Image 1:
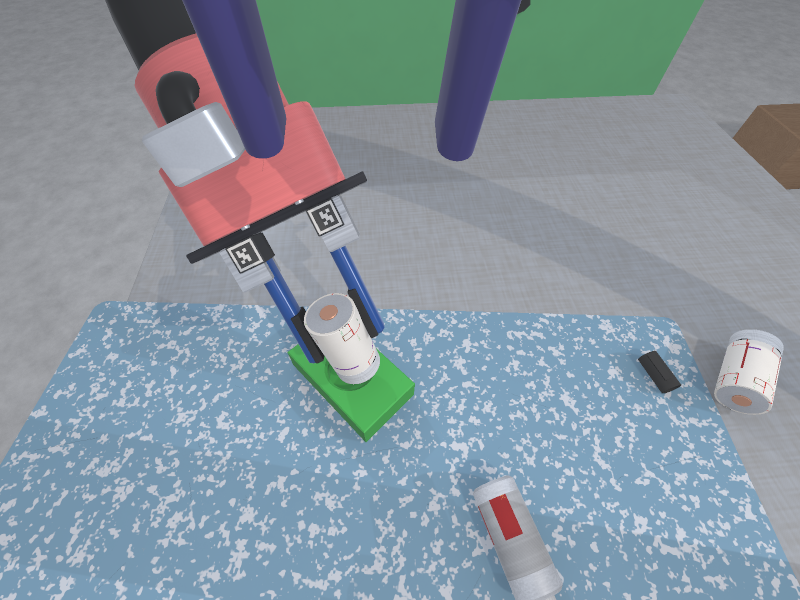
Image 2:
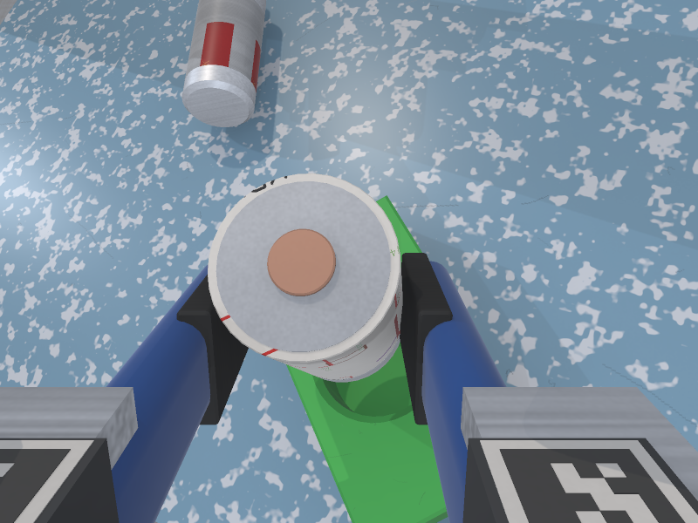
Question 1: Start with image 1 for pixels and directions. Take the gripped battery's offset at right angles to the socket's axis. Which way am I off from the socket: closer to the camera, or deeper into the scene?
Closer to the camera.

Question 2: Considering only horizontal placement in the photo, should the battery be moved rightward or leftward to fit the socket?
It should be moved leftward.

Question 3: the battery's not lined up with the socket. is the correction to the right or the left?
to the left

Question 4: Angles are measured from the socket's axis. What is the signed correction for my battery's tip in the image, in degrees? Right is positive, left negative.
-11°

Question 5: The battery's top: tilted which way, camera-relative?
Away from the camera.

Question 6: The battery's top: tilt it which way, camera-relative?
Toward the camera.
